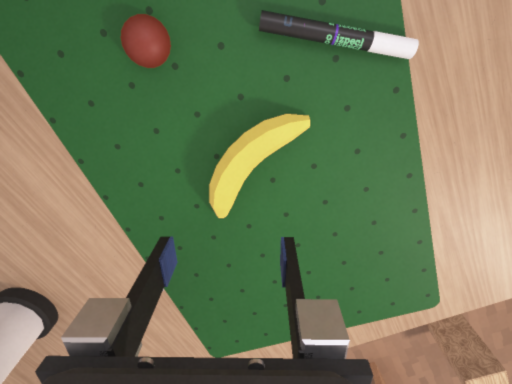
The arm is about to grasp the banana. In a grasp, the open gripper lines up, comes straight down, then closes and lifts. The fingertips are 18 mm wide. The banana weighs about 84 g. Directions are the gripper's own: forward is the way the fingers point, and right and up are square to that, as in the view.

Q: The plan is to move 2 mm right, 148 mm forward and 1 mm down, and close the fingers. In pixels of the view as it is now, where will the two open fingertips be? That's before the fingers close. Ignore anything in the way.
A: (217, 161) and (273, 161)

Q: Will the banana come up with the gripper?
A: No.

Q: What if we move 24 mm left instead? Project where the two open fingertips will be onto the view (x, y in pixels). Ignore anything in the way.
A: (132, 248) and (236, 249)

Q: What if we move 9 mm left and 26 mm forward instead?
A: (172, 224) and (262, 224)

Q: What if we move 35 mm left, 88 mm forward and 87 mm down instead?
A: (177, 265) and (236, 265)

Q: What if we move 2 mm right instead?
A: (179, 249) and (283, 249)
